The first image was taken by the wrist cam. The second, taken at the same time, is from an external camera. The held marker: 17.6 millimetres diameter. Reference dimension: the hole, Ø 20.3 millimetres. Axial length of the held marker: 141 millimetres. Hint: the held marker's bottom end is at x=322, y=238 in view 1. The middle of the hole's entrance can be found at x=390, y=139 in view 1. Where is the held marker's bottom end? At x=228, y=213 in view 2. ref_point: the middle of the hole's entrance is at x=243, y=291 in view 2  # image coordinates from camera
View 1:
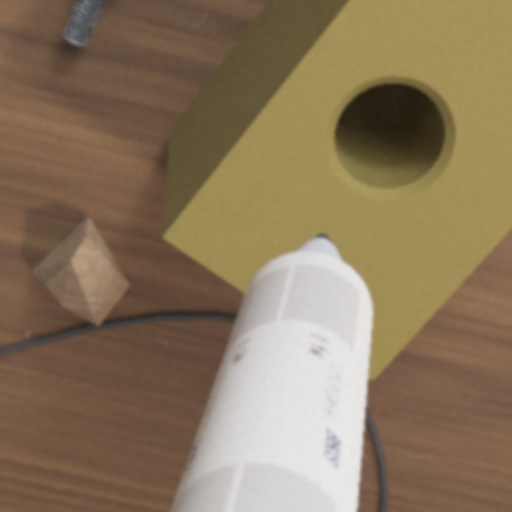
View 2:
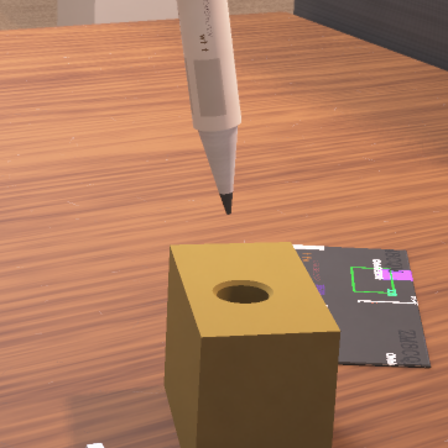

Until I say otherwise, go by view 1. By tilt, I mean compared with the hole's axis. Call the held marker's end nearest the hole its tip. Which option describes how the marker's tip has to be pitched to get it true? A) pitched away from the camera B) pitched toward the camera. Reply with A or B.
B
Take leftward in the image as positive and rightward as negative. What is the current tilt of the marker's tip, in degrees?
-6°
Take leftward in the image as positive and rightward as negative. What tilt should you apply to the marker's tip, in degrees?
6°
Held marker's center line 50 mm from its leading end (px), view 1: x=299, y=351
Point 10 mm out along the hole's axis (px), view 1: x=397, y=157
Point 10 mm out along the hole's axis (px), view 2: x=244, y=267
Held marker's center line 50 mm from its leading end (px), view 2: x=212, y=85
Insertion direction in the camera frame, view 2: [-0.09, 0.96, 0.26]
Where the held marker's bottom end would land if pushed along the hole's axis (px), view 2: x=223, y=304
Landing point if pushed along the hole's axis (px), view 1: x=307, y=161
